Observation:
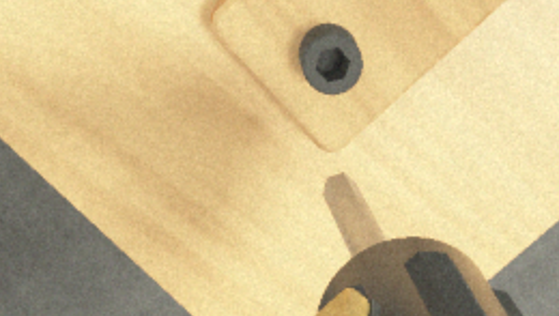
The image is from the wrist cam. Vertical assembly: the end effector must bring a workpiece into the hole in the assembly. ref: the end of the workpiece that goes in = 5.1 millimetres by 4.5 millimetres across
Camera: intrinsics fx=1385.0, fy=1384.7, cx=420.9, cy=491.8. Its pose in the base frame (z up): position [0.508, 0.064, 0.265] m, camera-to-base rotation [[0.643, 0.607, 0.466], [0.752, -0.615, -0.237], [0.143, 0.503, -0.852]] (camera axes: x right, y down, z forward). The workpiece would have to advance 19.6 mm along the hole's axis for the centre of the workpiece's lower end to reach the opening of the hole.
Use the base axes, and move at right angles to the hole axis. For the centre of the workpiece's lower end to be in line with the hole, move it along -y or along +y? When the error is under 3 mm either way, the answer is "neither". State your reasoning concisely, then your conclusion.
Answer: Move right ≈ 4.7 mm, along [0.41, 0.91, 0.00]
Move to the far side ≈ -11.8 mm, along [0.91, -0.41, 0.00]
y: 4.7 × 0.91 + -11.8 × -0.41 = 9.1 mm
Answer: +y

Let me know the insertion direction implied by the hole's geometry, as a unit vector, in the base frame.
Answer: [0.00, 0.00, -1.00]

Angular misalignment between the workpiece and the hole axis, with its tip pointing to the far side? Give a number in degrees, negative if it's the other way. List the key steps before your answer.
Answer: If it were straight, the workpiece would be seen about 19° from end-on
It's seen about 23° from end-on
Its tail end leans 23 - 19 = 4° to the far side, so its tip points to the near side
Answer: -4

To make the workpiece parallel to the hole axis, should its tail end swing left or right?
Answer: left

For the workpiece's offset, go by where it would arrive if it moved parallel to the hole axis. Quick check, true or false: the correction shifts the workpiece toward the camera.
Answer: True

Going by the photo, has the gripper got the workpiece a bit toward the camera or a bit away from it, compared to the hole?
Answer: A bit away from the camera, 11.8 mm.

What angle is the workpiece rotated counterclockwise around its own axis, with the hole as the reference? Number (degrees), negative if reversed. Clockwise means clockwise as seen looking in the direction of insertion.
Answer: 5

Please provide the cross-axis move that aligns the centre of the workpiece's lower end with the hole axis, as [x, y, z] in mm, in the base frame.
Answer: [-8.8, 9.2, 0.0]

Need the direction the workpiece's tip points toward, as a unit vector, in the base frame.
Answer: [-0.09, -0.03, -1.00]
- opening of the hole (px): [332, 64]
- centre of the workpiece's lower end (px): [339, 188]
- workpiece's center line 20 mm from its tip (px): [365, 242]
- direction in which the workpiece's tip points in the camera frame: [-0.22, -0.54, 0.81]
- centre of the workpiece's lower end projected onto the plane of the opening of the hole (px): [327, 148]
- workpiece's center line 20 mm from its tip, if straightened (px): [353, 236]
